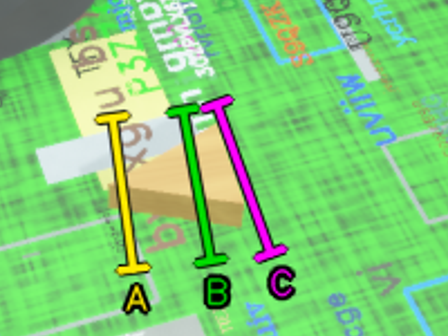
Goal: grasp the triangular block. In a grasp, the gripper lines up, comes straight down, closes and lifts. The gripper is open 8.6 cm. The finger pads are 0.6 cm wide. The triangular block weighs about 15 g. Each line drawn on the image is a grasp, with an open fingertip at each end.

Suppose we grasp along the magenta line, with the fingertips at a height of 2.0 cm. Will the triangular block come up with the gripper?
No.
